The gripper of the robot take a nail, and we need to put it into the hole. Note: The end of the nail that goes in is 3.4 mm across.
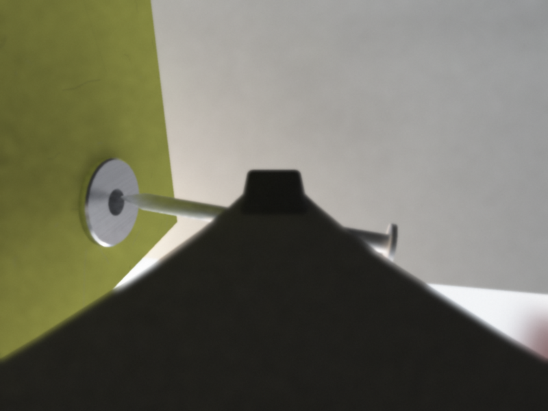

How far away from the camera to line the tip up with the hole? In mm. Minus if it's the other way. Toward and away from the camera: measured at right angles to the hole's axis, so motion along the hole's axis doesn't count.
0.4

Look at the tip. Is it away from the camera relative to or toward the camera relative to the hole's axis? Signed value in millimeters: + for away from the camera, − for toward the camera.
-0.4

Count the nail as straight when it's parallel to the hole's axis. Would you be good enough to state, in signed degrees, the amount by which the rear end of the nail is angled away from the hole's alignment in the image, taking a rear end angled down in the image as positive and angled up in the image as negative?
+5°

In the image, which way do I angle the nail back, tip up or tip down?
Tip down

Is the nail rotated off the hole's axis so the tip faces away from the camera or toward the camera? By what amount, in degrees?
0 deg
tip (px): (121, 197)
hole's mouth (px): (116, 202)
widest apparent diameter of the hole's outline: 27 px
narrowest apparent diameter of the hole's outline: 16 px
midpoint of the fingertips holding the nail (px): (273, 213)
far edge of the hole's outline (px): (124, 202)
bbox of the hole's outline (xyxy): [108, 188, 124, 215]
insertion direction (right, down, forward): [-0.98, -0.07, 0.16]
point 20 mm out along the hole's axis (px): (209, 209)
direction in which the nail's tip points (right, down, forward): [-0.97, -0.16, 0.16]
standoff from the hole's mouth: 1.3 mm
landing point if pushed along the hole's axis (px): (115, 196)
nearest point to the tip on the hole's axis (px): (122, 202)
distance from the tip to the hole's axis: 1.2 mm
